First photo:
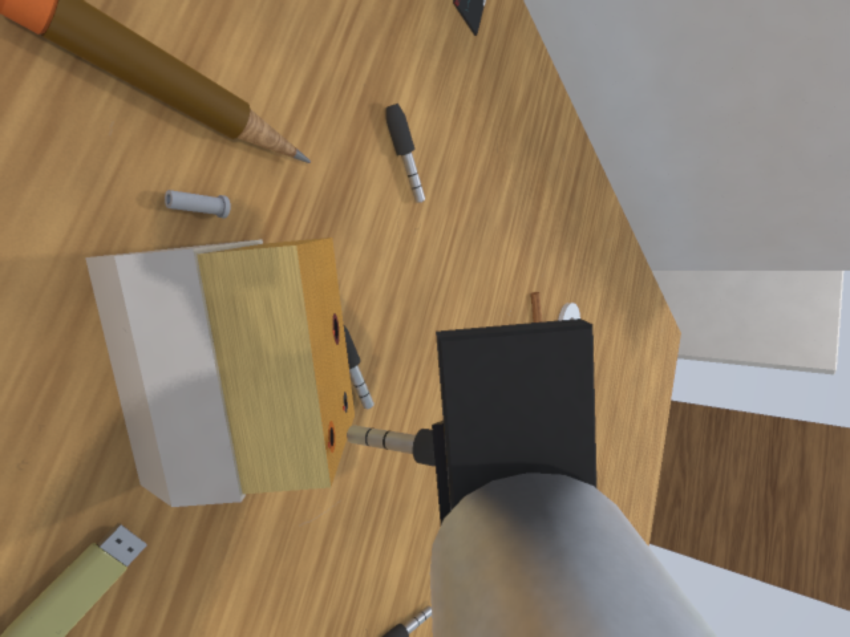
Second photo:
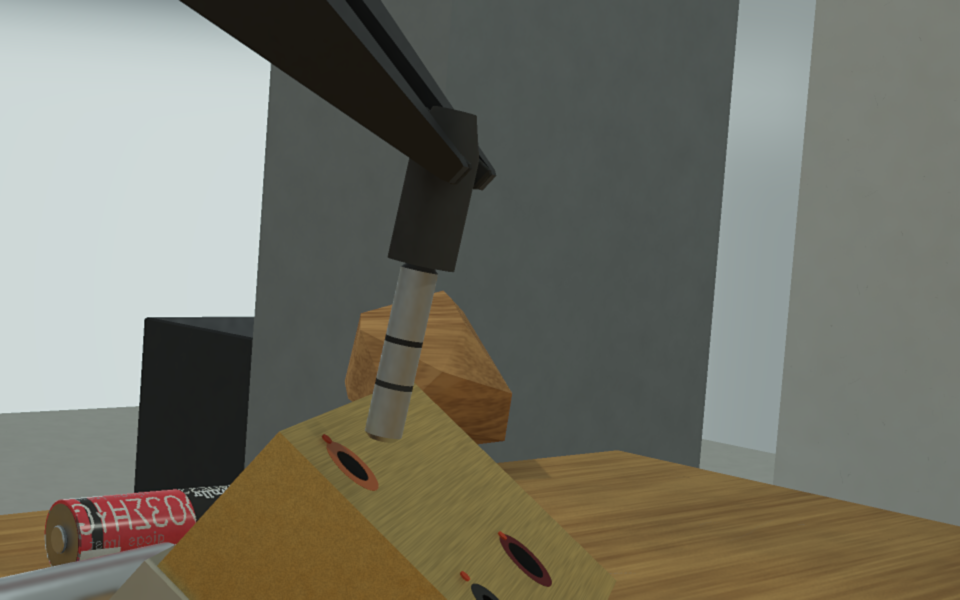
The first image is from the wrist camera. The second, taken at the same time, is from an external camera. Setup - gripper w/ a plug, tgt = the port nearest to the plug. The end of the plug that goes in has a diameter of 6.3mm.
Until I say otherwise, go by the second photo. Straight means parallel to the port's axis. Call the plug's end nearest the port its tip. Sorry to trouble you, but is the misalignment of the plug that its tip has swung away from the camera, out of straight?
No
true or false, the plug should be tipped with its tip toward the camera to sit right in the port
false
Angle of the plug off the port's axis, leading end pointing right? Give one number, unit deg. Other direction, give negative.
30.1
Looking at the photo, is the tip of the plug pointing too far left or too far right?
It's pointing too far right.
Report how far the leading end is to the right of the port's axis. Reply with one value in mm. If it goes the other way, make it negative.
0.6
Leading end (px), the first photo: (350,433)
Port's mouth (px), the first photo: (331,436)
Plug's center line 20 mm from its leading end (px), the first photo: (396,441)
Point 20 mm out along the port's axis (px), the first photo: (386,432)
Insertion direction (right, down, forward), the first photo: [-1.00, 0.09, 0.03]
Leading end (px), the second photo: (382,439)
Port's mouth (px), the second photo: (352,466)
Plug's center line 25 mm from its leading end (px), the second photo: (414,293)
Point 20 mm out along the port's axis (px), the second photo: (431,381)
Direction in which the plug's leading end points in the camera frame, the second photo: [-0.22, 0.97, 0.07]
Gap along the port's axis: 6.8 mm
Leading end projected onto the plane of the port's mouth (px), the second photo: (355,468)
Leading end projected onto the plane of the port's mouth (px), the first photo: (331,435)
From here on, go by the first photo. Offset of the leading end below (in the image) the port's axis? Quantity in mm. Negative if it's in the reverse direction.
-0.5
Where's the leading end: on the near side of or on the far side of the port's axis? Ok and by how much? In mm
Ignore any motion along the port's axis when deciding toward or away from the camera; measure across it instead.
0.4 mm to the far side
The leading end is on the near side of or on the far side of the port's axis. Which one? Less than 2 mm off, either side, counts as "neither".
neither
